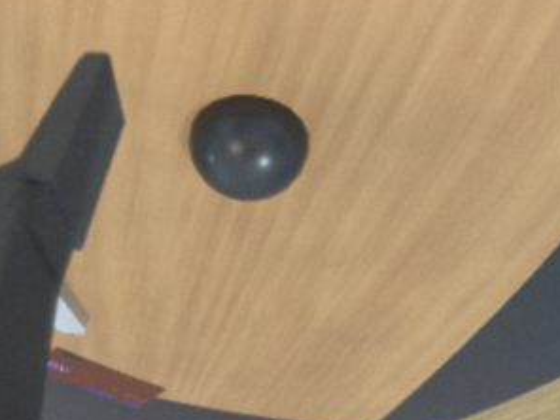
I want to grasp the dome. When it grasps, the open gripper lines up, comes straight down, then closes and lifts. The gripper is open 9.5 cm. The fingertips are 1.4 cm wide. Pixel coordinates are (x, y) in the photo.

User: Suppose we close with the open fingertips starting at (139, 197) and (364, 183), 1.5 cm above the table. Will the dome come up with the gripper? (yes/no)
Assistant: no
